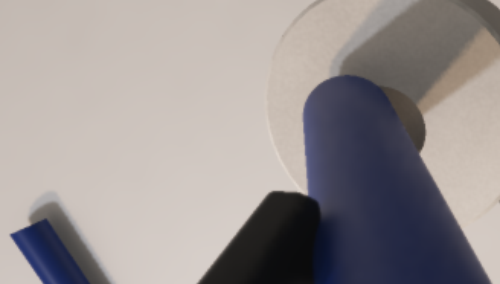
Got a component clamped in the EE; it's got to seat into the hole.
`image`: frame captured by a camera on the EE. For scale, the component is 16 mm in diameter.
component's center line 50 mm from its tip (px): [374, 201]
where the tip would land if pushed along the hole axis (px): [354, 115]
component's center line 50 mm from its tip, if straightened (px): [222, 195]

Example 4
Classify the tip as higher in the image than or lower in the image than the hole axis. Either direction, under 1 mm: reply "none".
higher

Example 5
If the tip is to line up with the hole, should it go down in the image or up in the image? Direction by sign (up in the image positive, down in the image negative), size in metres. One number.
-0.003
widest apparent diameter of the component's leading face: 91 px
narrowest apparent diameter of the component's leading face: 84 px
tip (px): [349, 118]

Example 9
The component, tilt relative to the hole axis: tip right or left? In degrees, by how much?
left, 21 deg

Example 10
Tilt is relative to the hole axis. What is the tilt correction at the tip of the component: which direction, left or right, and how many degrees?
Right, 21°
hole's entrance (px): [382, 129]

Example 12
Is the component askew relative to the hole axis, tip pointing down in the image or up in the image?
up

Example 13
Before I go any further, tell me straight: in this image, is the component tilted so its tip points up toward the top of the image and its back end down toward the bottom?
Yes
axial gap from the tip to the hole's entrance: 0.003 m
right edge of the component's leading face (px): [393, 114]
